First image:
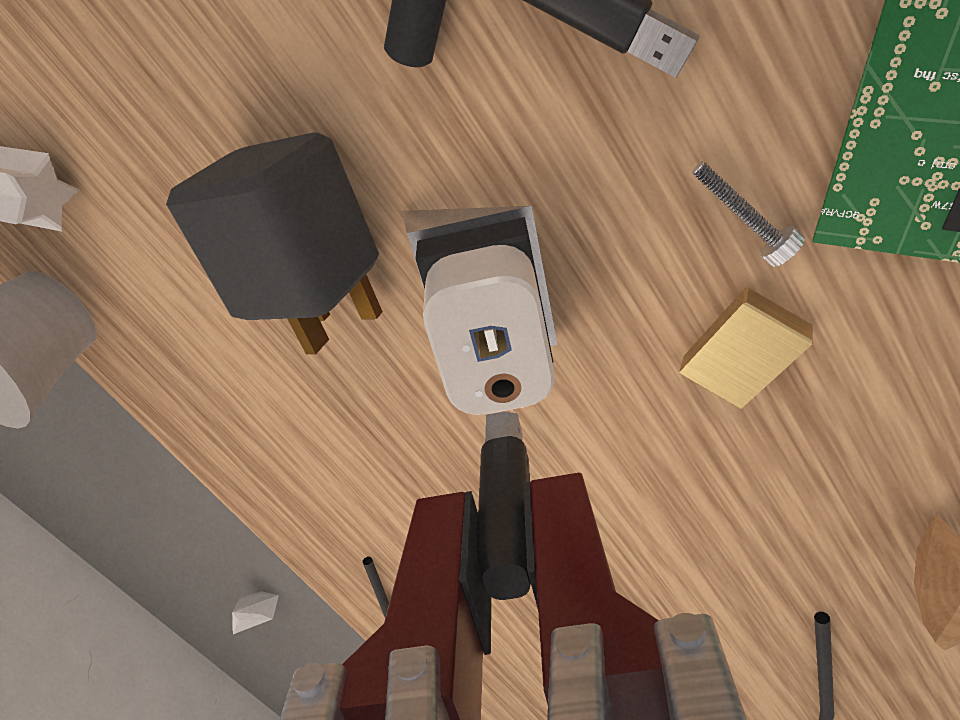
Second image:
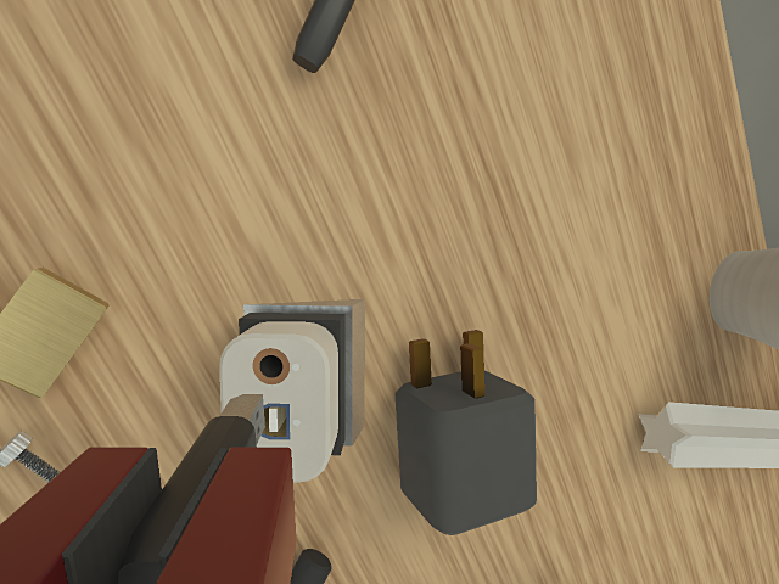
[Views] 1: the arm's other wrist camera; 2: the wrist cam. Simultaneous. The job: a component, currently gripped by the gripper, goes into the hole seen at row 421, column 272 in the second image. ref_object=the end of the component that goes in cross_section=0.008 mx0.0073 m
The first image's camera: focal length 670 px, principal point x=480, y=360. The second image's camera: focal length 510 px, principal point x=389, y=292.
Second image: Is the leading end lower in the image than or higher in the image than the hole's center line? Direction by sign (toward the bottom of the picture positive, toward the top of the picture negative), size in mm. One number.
-11

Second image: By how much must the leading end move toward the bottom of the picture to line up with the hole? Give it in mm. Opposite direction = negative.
+11

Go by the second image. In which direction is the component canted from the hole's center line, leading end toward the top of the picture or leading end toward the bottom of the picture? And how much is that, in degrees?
up, 8°

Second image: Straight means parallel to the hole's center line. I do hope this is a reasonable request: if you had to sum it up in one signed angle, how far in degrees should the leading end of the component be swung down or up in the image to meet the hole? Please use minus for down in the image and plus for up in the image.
-8°

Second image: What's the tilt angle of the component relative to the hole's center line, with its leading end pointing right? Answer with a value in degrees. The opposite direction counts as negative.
-2
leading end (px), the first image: x=504, y=425
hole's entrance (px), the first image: x=491, y=342
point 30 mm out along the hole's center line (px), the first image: x=497, y=419
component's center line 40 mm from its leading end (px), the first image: x=505, y=545
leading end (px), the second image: x=248, y=410
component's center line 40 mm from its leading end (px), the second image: x=175, y=539
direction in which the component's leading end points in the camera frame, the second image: [0.00, -0.26, 0.97]
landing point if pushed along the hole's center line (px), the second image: x=271, y=382
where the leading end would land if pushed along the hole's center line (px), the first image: x=500, y=375

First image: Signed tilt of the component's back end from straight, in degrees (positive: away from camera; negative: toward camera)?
-7°

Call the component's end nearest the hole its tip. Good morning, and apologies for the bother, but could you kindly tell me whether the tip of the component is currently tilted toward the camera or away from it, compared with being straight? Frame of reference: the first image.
Away
